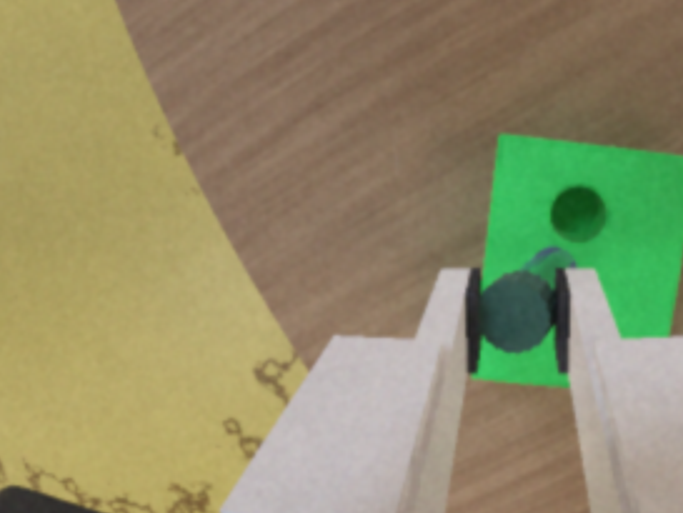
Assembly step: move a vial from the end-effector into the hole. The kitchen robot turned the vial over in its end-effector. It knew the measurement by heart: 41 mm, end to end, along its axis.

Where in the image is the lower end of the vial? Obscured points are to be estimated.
(554, 268)
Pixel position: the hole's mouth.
(579, 215)
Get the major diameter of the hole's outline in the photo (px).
58 px
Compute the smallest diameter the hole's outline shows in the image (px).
56 px
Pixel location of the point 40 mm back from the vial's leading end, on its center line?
(513, 315)
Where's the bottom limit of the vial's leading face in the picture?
(554, 289)
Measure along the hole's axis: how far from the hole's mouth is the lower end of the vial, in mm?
Unclear from nearly end-on: about 0 to 17 mm. A side view would help.
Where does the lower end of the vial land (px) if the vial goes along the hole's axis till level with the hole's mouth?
(552, 262)
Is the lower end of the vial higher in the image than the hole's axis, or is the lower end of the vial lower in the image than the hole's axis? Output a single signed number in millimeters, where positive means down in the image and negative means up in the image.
12.6
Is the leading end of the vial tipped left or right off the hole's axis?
right
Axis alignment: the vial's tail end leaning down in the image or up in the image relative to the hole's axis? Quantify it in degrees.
0°
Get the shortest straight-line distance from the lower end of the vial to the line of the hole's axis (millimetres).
14.5 mm
